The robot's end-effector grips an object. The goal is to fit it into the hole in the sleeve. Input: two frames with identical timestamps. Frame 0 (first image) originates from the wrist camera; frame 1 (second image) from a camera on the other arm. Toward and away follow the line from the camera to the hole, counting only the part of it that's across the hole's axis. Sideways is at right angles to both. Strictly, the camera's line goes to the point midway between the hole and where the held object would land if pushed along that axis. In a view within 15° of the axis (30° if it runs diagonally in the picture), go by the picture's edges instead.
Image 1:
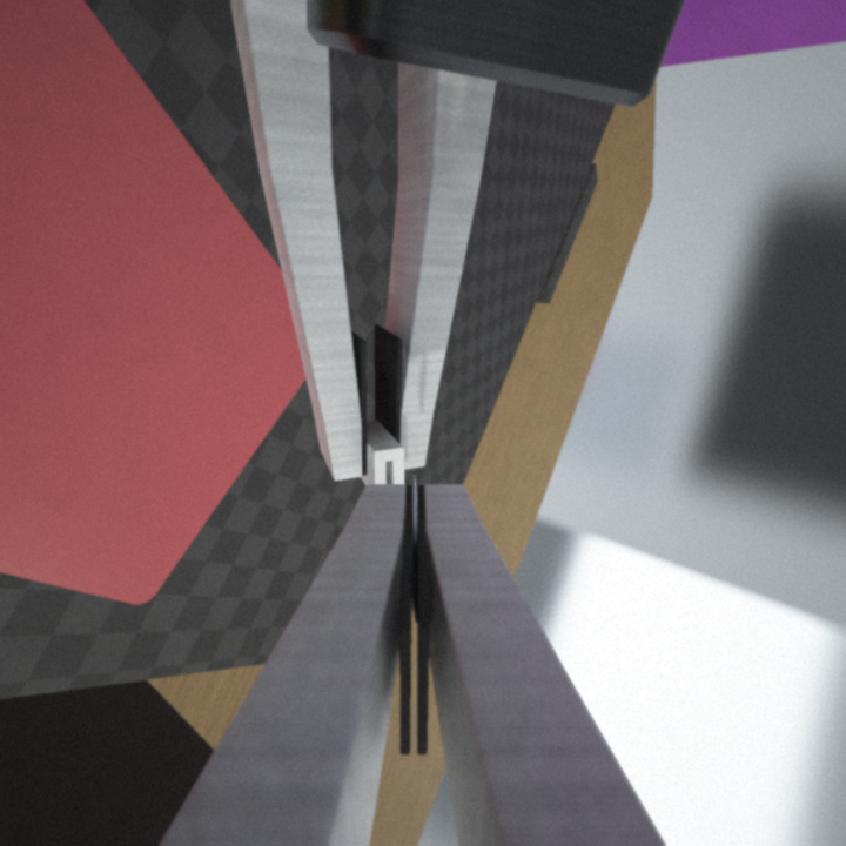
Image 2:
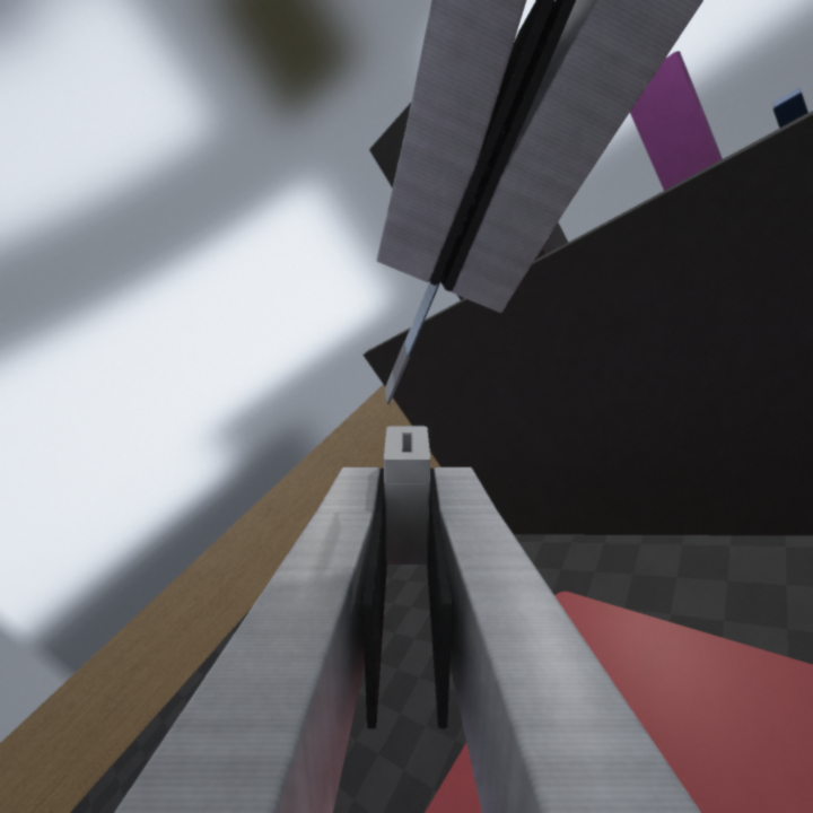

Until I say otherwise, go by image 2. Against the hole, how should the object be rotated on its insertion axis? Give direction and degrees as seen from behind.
Clockwise 6°

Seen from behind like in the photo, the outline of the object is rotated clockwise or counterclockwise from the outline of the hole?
counterclockwise

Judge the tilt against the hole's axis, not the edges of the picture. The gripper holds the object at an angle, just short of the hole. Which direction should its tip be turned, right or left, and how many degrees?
Right, 22 degrees

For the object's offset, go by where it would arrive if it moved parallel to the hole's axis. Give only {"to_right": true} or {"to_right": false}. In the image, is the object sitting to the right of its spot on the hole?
{"to_right": false}

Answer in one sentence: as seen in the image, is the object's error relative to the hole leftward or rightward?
Its error is leftward.

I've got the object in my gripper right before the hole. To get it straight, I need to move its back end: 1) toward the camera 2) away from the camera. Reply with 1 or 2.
2

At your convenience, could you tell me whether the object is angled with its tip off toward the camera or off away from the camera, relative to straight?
Away

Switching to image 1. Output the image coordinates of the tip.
[415, 487]

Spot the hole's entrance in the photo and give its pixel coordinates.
[389, 474]

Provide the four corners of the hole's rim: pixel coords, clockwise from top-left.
[386, 461], [392, 460], [392, 487], [386, 488]

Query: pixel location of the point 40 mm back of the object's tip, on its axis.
[414, 577]

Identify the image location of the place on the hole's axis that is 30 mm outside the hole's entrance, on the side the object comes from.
[433, 531]

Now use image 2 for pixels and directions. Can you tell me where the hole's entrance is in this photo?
[407, 441]

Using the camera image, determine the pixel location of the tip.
[387, 395]

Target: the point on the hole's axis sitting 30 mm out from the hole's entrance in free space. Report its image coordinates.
[407, 287]

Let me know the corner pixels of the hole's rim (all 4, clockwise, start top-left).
[402, 432], [411, 432], [411, 451], [402, 451]

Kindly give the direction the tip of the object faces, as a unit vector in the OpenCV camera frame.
[-0.37, 0.84, 0.40]

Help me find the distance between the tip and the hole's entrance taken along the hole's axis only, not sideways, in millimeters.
9.8 mm

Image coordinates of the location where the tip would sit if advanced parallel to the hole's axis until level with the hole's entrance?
[388, 442]

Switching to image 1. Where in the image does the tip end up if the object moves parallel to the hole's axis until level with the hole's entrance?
[402, 471]

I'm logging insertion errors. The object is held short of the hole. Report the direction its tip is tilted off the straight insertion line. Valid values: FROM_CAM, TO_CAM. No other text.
FROM_CAM

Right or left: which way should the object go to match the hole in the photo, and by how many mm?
Left, 3.3 mm
